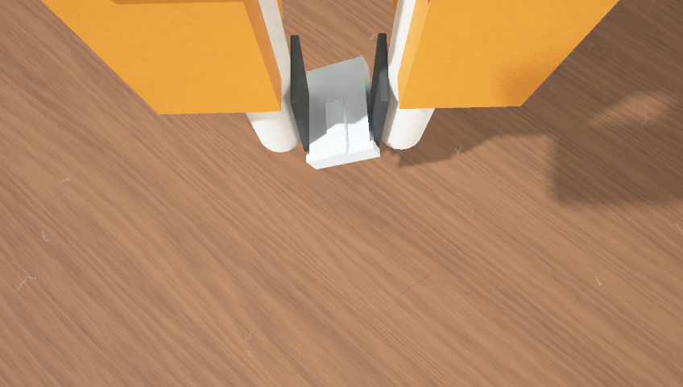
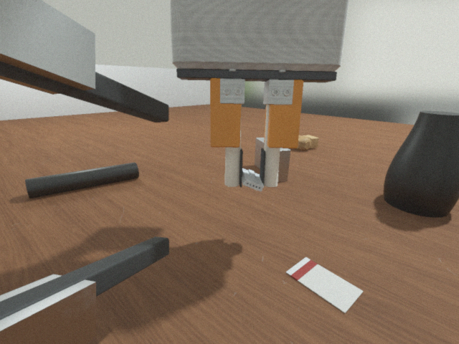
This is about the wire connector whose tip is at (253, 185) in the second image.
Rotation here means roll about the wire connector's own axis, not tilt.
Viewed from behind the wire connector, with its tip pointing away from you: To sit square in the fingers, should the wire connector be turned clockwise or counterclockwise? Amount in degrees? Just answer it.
Clockwise, 21°
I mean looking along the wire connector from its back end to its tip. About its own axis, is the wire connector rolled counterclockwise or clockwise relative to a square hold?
Counterclockwise
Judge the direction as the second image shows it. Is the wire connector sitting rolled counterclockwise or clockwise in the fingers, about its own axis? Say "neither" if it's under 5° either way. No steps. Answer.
Clockwise
